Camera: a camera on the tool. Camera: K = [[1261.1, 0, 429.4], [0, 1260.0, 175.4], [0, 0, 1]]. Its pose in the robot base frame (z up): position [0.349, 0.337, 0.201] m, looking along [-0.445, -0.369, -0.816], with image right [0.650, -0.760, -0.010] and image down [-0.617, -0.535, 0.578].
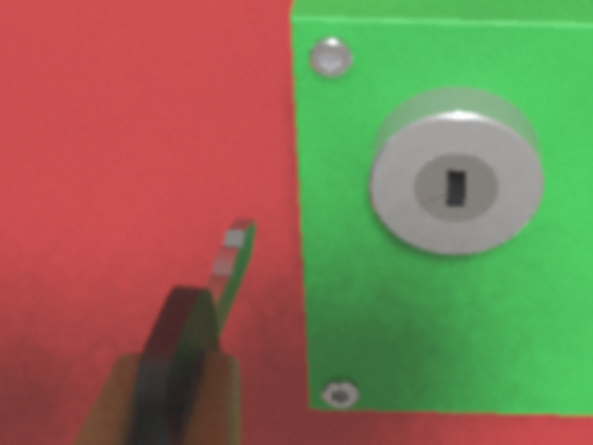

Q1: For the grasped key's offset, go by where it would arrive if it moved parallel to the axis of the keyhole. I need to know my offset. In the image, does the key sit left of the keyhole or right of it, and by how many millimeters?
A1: Left of it, 28 mm
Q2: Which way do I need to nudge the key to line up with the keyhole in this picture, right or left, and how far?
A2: Right, 28 mm
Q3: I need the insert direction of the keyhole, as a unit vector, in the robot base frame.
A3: [0.00, 0.00, -1.00]
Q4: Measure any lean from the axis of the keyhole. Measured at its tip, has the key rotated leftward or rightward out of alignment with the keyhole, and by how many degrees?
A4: Rightward, 7°
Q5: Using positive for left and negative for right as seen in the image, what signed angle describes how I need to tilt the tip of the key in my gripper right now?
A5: 7°
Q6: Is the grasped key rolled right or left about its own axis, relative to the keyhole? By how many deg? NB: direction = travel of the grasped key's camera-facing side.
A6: Left, 1°
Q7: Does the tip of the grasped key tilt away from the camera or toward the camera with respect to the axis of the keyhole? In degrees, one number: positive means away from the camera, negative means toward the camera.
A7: -1
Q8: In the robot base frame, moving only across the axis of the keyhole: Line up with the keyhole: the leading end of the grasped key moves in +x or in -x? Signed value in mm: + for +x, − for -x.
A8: +18
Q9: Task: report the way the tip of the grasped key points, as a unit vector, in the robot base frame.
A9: [0.08, -0.09, -0.99]
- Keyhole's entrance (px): (456, 188)
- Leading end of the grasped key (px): (246, 223)
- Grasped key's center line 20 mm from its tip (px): (206, 322)
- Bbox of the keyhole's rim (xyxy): [445, 169, 466, 206]
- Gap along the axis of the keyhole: 10 mm
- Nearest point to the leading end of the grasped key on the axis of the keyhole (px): (456, 230)
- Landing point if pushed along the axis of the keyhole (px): (255, 182)
